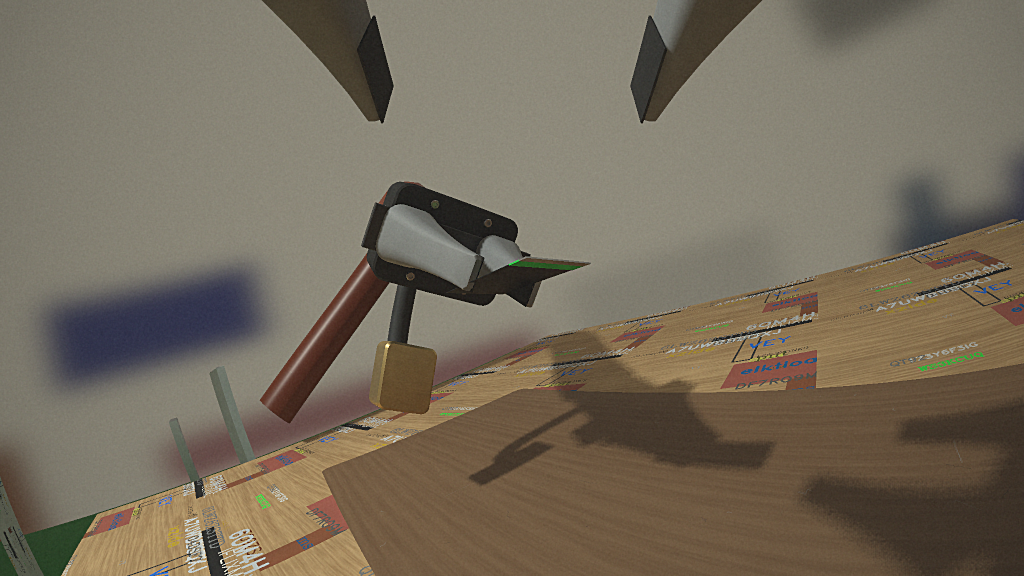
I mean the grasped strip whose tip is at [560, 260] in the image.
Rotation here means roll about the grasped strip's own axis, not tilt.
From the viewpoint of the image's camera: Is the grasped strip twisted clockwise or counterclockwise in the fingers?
counterclockwise
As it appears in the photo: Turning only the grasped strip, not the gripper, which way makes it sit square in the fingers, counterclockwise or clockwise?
clockwise
